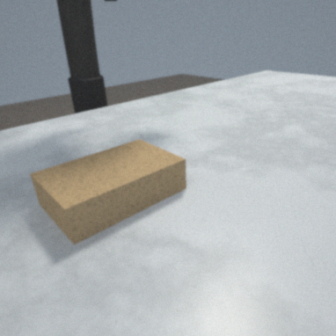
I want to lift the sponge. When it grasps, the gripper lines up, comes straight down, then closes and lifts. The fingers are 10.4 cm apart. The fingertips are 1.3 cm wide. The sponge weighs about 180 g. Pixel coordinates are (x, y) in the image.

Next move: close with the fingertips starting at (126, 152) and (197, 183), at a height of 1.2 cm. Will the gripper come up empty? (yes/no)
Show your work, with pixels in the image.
Way in: clear.
The fingers overlap it by 1.9 cm from their tips.
Width at the pads: 7.0 cm
Once gripped, the pads press on it head-on.
Weight: about 180 g
Center of mass: (113, 181), 5.2 cm horizontally from the middle of where it's gripped
The pads can hold that.
Answer: no
